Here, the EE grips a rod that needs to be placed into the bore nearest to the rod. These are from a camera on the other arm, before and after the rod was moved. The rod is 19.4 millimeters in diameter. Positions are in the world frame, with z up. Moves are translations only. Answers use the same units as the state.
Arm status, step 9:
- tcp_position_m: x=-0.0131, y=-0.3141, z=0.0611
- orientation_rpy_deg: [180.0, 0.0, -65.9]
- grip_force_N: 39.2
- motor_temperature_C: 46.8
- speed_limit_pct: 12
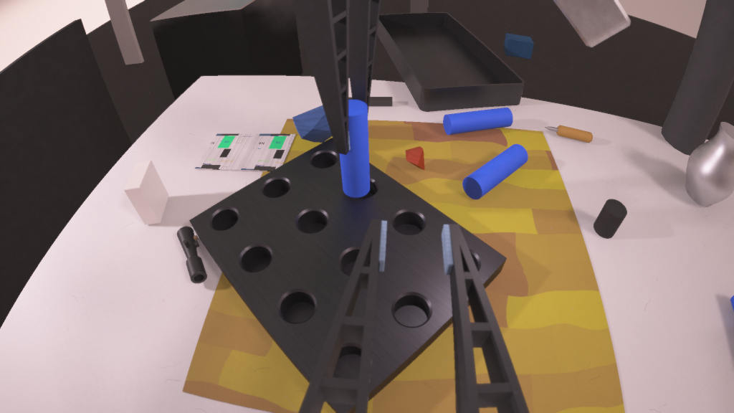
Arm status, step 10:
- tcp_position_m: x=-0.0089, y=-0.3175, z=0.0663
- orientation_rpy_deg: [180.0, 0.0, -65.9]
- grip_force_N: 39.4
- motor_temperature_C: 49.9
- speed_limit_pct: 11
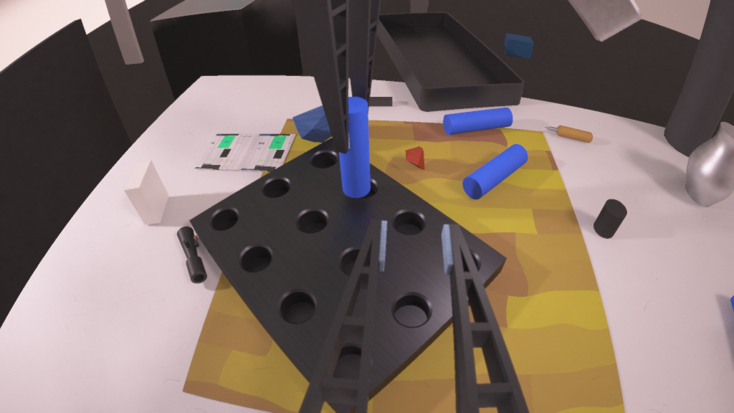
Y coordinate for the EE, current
-0.3175 m
